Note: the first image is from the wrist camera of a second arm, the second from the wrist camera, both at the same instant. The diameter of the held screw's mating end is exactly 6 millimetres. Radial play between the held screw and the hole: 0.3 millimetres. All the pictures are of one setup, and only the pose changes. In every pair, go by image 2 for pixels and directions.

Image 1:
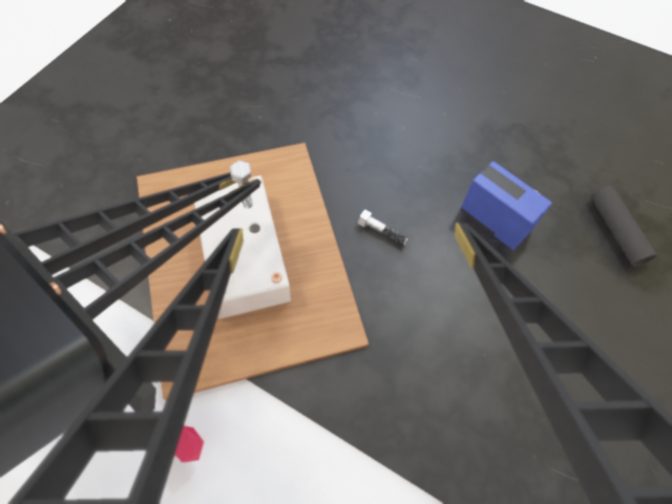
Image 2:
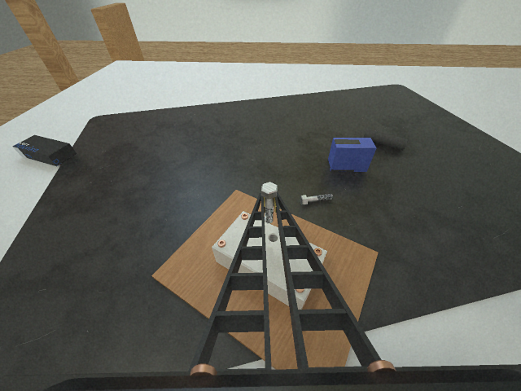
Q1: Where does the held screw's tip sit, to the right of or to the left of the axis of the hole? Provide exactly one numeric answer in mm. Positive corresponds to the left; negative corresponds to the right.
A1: 3.6

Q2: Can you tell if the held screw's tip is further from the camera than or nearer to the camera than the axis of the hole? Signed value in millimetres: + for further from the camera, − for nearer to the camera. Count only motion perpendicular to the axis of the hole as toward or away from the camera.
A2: 0.9
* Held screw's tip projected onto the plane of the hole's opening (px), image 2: [268, 236]
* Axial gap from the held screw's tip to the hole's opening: 19.3 mm

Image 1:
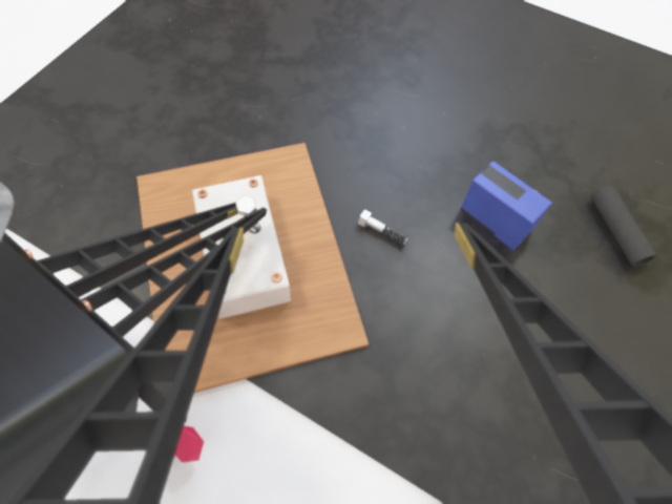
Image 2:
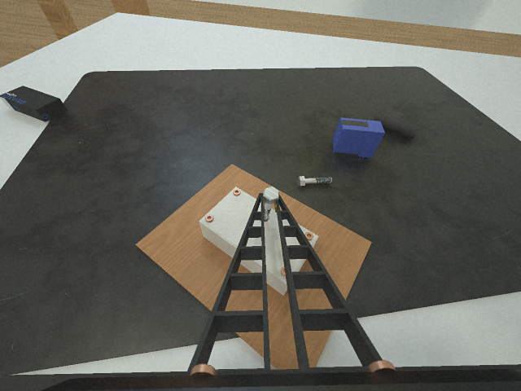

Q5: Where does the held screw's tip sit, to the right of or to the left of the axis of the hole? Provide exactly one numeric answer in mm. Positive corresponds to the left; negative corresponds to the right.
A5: 0.0

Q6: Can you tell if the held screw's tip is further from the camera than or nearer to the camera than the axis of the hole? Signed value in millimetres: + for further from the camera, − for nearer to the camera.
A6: -0.1
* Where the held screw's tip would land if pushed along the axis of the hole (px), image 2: [264, 217]
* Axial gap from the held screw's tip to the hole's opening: 1.2 mm

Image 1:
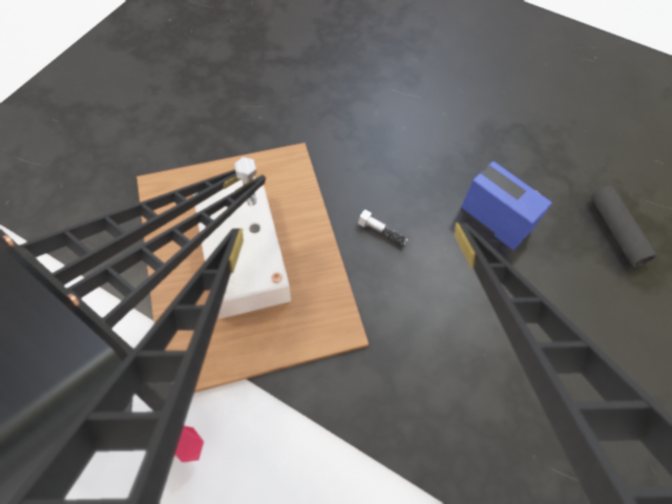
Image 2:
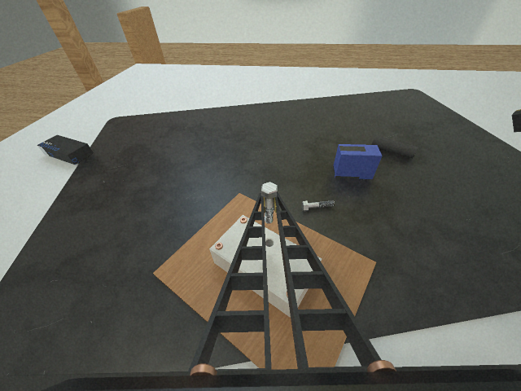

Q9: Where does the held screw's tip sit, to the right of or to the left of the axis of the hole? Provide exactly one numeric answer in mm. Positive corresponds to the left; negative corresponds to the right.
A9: 0.2

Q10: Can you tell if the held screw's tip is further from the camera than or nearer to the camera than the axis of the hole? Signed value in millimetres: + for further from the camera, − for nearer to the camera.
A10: 1.7
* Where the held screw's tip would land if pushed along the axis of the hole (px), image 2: [269, 240]
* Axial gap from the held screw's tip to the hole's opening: 24.9 mm

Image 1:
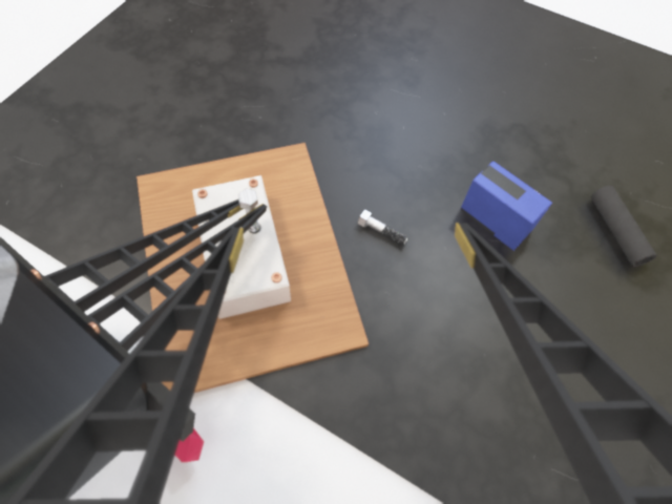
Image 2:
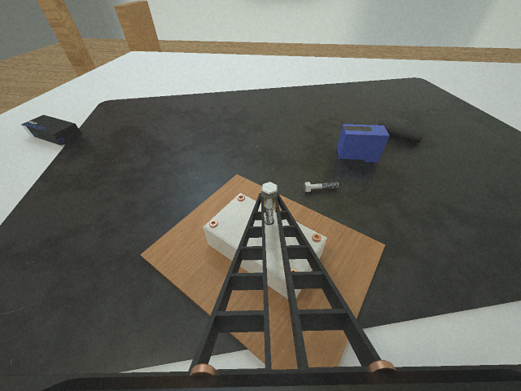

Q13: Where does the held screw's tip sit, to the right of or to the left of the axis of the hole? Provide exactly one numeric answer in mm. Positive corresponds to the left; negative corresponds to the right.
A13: 0.2

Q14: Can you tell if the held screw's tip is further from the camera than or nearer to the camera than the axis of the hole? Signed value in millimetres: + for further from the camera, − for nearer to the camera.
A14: -0.1
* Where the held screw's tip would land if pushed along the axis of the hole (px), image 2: [268, 220]
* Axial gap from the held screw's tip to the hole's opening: 0.2 mm

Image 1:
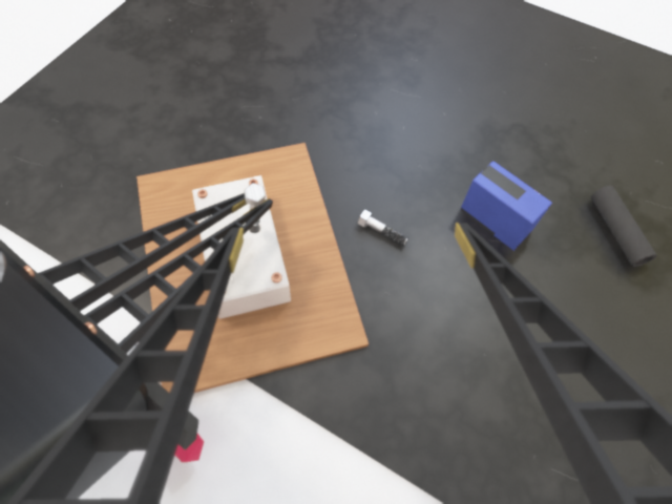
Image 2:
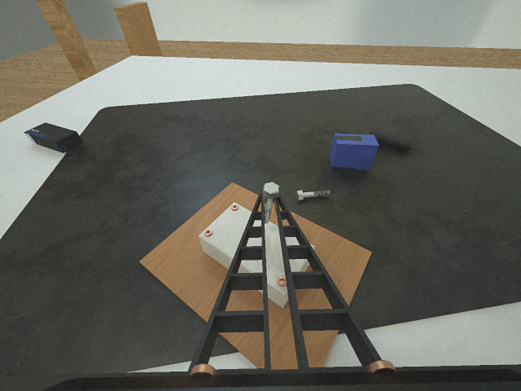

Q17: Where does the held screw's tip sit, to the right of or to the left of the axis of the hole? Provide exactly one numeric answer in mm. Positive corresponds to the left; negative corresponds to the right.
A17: -2.9

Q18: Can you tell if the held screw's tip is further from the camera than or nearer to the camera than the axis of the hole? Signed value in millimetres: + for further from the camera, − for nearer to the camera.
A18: -1.0
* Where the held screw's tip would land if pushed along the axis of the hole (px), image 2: [265, 230]
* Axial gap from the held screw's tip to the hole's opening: 12.0 mm

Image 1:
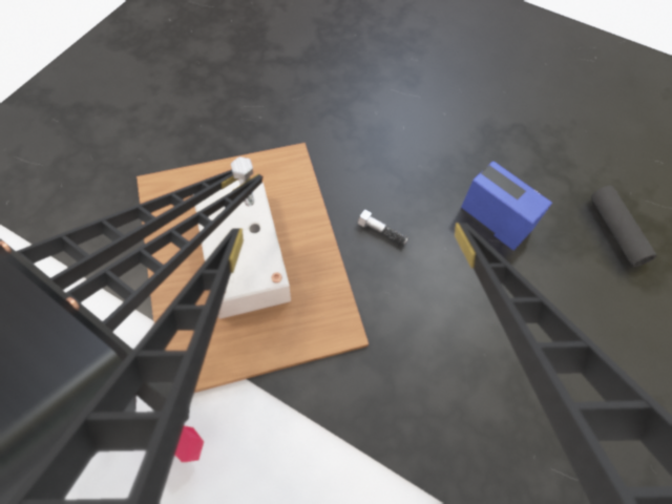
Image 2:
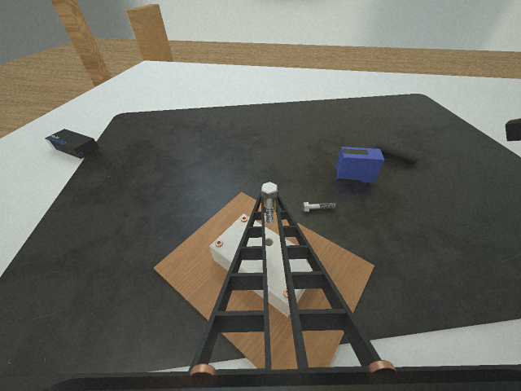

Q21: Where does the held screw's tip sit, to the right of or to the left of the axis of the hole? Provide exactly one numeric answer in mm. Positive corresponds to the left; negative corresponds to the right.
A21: 0.2

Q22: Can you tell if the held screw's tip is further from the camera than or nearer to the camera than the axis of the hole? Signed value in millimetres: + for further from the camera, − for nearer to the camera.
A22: 0.2
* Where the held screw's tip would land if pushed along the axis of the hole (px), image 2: [268, 241]
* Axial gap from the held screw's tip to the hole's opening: 26.3 mm
